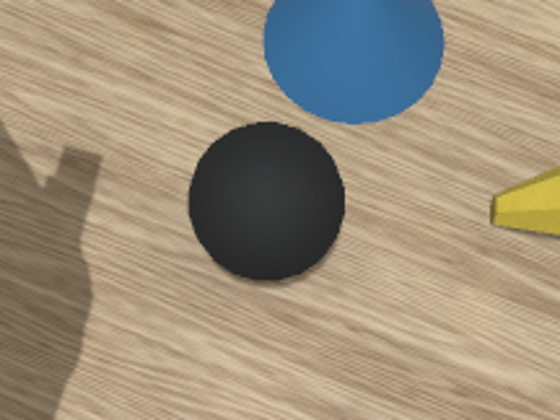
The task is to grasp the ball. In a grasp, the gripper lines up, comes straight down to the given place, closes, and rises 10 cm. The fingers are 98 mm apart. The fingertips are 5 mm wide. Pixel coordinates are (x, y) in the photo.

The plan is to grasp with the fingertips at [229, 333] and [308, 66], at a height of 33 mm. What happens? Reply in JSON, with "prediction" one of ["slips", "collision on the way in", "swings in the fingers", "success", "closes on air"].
{"prediction": "success"}
